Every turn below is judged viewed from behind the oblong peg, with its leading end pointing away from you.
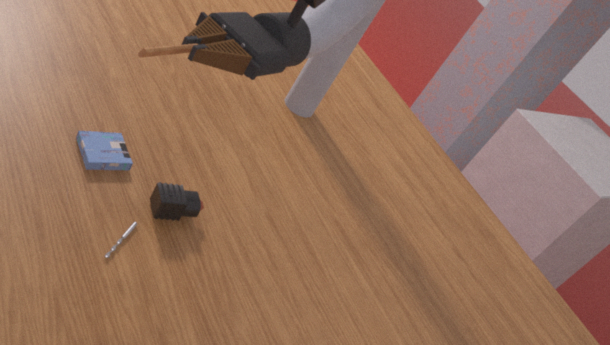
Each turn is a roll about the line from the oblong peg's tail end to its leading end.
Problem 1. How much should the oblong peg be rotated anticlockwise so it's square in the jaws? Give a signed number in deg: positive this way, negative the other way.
-24

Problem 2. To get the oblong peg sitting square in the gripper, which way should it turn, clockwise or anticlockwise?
Clockwise
